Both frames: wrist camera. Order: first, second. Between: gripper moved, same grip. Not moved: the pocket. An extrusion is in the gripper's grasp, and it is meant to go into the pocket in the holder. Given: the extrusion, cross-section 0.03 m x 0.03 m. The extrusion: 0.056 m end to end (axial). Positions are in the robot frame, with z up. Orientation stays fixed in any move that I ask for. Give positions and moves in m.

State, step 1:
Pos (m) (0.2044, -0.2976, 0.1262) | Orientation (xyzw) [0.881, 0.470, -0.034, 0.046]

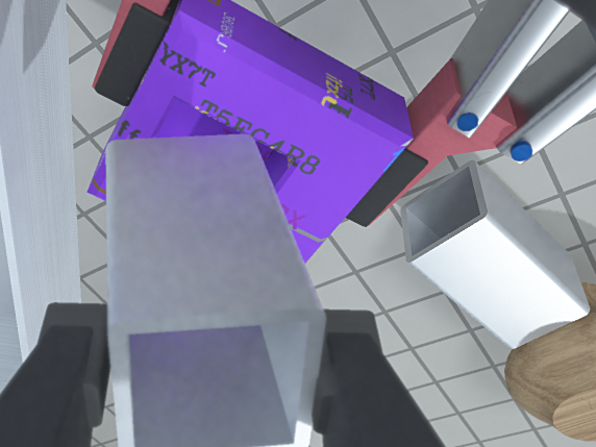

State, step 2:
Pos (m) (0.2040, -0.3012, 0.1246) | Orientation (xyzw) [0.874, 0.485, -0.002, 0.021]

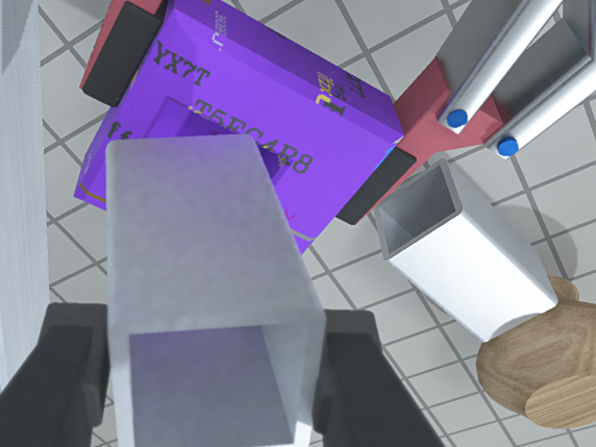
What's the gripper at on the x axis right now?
0.2040
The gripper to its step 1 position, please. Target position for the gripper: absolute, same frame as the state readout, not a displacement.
(0.2044, -0.2976, 0.1262)
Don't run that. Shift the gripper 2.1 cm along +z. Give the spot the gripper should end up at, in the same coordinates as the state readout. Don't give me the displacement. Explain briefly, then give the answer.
Now at (0.2040, -0.3012, 0.1246)
Move by (0.0000, 0.0000, 0.0210)
x: 0.2040 + 0.0000 = 0.2040
y: -0.3012 + 0.0000 = -0.3012
z: 0.1246 + 0.0210 = 0.1456
Answer: (0.2040, -0.3012, 0.1456)
